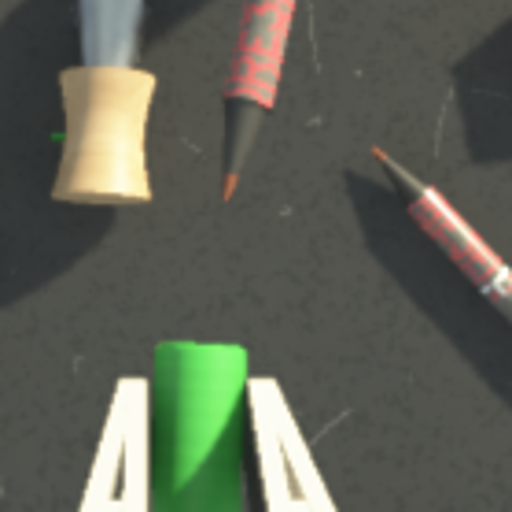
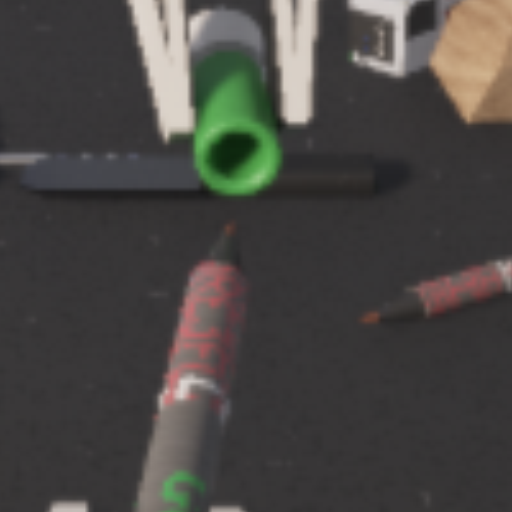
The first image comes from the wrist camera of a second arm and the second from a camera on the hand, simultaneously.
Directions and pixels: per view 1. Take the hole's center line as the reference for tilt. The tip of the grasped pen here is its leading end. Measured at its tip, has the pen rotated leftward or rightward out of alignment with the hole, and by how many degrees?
Leftward, 11°

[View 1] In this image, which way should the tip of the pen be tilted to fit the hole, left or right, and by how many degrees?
Right, 11 degrees

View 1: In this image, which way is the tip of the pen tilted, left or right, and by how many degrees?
Left, 11 degrees

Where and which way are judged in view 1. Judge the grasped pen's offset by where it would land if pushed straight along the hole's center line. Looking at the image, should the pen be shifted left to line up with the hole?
Yes

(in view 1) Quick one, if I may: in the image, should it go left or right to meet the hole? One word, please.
left

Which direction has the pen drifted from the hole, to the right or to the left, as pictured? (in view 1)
It has drifted to the right.
